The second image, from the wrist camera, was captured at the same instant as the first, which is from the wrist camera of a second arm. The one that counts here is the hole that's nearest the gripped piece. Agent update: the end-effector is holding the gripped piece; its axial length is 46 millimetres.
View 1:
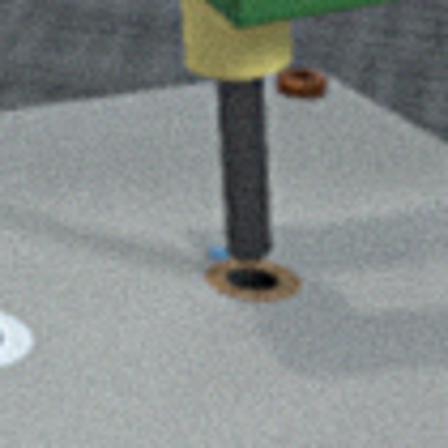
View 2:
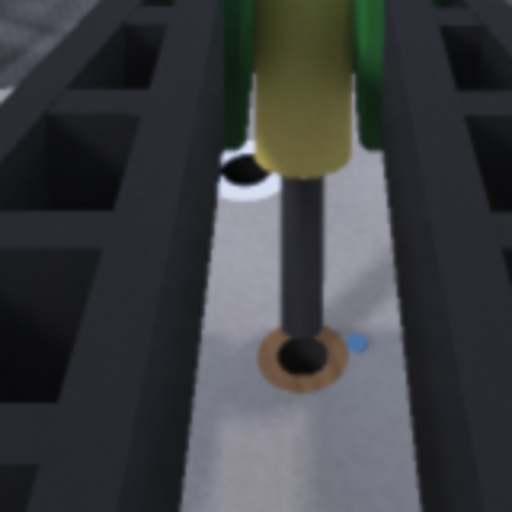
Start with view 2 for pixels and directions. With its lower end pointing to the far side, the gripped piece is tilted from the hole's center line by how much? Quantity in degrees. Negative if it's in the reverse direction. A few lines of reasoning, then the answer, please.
Lower end at [301, 331]
30 mm back along its center line: [303, 26]
If it were straight, that would be at [296, 51]
The difference has a component of 28.3 px to the far side
At about 6.46 px/mm, that's 28.3 / 6.46 = 4.4 mm
Its tail end leans asin(4.4 / 30) = 8° that way, so its lower end points to the near side
Answer: -8
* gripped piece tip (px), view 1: [249, 255]
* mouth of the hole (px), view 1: [253, 279]
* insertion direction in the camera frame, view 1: [-0.07, 0.92, 0.39]
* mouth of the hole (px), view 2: [302, 356]
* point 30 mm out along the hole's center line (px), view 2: [297, 80]
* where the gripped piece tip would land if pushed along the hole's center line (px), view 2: [302, 351]
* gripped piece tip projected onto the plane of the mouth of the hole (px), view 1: [246, 280]
